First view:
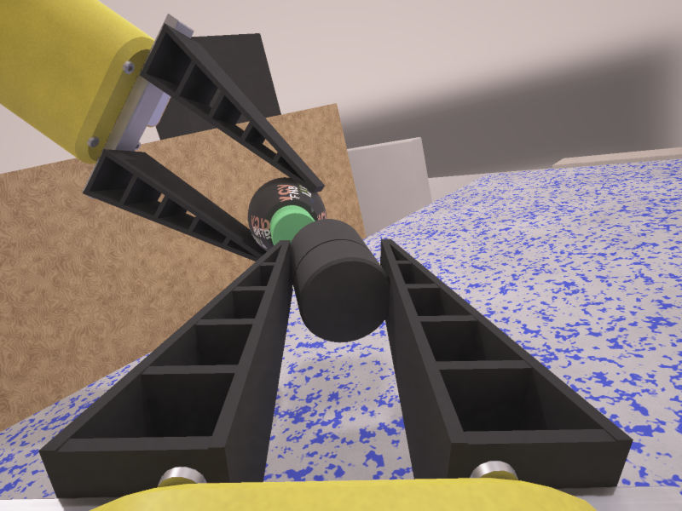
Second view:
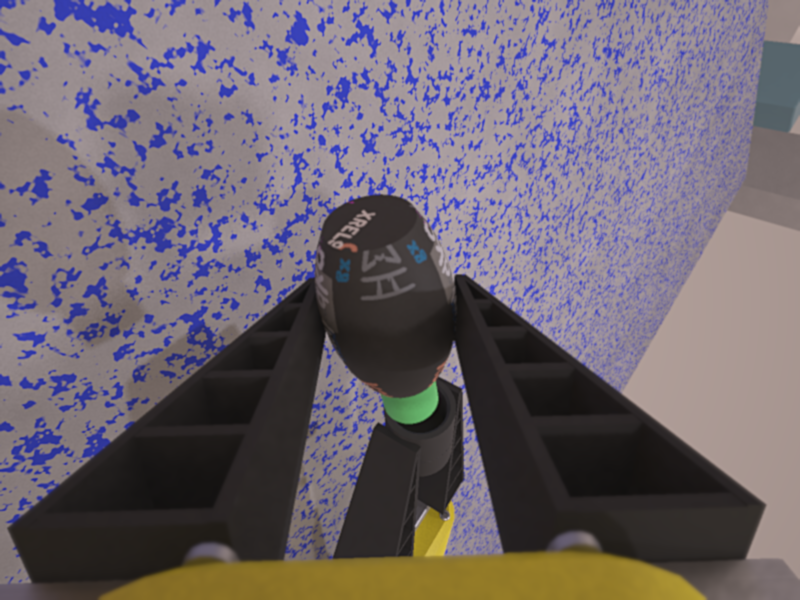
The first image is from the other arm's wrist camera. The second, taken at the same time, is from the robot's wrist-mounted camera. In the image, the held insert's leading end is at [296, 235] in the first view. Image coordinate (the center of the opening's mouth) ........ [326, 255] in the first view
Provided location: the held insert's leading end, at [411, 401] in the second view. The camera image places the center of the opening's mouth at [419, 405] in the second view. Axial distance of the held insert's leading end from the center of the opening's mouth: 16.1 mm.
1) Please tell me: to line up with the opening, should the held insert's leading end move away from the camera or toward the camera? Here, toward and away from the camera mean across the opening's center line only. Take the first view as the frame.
Away
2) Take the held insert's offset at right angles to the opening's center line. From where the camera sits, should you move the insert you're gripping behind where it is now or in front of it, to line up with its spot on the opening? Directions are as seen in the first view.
Behind
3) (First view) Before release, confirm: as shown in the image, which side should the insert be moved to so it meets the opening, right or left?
Right
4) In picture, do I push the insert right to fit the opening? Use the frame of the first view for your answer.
Yes
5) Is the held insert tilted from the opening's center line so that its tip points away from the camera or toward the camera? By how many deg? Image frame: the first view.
Toward, 8°
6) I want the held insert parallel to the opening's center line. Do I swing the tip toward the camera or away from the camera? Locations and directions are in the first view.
Away
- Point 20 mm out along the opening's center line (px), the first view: [316, 234]
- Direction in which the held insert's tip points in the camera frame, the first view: [0.19, 0.25, -0.95]
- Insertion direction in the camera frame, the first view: [0.21, 0.39, -0.90]
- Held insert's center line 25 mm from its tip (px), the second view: [398, 347]
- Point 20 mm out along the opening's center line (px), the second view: [419, 373]
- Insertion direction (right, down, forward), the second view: [0.03, 0.66, 0.75]
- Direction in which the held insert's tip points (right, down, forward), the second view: [0.15, 0.72, 0.68]
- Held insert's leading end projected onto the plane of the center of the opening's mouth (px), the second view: [411, 425]
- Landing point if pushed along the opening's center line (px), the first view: [301, 253]
